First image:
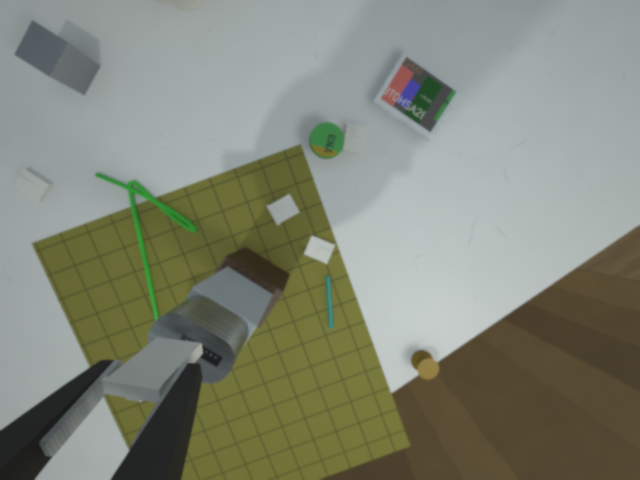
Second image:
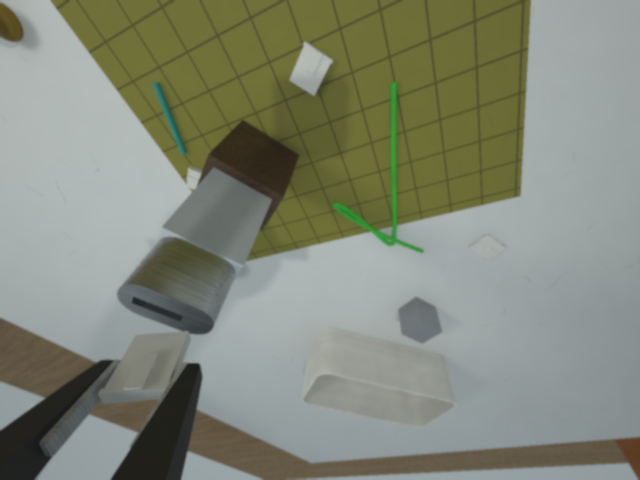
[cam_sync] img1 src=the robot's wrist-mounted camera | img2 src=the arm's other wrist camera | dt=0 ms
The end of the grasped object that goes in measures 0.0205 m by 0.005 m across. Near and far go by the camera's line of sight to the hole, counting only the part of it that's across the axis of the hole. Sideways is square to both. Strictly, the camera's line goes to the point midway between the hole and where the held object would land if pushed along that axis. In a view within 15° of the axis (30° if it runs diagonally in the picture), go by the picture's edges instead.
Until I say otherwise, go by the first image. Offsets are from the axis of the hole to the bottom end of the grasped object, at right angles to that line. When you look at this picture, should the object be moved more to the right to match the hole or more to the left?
right
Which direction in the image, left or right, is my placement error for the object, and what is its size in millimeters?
Left, 8 mm
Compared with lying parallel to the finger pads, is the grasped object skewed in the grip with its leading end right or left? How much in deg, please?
right, 8 degrees
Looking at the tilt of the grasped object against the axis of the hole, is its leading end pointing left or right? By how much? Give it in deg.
right, 1 degree
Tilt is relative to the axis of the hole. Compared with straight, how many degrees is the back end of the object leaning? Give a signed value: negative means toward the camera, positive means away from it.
+16°
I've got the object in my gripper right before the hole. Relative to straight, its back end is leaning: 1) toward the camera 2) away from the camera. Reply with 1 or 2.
2
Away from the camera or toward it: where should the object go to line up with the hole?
Away from it
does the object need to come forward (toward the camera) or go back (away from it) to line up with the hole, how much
back, 2 mm
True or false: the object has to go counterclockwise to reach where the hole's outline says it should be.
False.
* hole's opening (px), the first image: [200, 350]
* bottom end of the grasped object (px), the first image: [180, 344]
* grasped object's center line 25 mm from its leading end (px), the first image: [132, 390]
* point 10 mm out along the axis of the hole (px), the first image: [190, 362]
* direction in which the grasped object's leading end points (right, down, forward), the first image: [0.18, -0.27, 0.95]
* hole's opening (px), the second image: [157, 309]
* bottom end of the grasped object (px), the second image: [164, 336]
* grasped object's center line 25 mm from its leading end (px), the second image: [137, 393]
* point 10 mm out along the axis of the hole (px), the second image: [144, 330]
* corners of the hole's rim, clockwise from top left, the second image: [133, 296], [183, 316], [180, 321], [131, 303]
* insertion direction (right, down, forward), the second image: [0.09, -0.64, 0.76]
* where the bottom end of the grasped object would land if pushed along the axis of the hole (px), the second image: [173, 319]
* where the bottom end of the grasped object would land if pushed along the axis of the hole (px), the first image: [188, 336]
